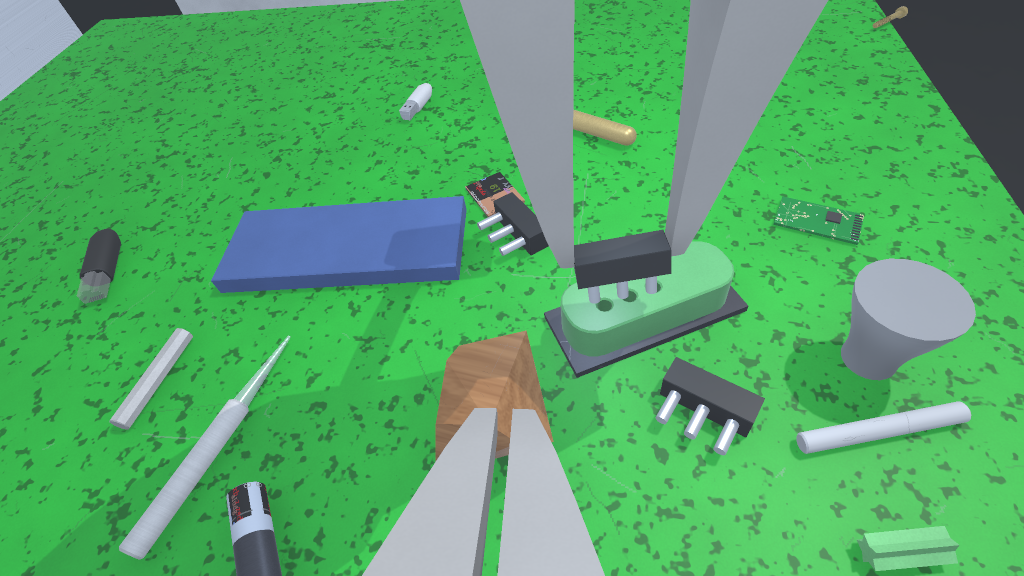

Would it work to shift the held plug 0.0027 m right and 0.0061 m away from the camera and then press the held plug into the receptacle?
No. Tilt the held plug's upper end 6° right and 5° towards the camera, pivoting on its lower end. Twist it 17° counterclockwise, as seen from its upper end. Then make that move, and guide it straight in.

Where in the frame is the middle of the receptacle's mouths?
[629, 295]

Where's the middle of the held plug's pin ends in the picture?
[623, 294]

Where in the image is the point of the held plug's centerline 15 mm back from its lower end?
[621, 269]

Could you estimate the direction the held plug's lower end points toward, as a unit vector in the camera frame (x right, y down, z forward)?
[0.19, 0.71, 0.68]

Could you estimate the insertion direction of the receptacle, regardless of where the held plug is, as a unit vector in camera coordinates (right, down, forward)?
[0.11, 0.64, 0.76]

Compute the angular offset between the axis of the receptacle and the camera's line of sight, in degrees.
39

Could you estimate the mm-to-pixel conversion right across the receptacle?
2.3

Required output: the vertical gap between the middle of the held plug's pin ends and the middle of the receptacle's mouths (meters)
0.0074

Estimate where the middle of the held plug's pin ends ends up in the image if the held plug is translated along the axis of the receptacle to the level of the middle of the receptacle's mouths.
[622, 305]
